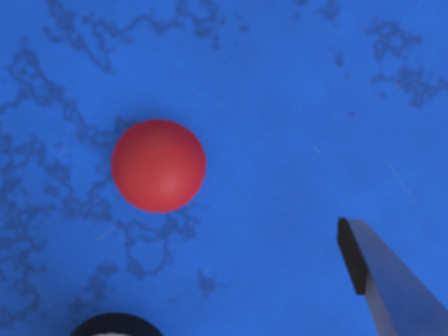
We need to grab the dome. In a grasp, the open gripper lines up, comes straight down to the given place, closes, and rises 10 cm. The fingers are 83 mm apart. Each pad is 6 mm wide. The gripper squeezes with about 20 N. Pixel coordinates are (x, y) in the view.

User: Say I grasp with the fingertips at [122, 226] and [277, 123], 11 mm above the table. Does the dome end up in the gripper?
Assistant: No
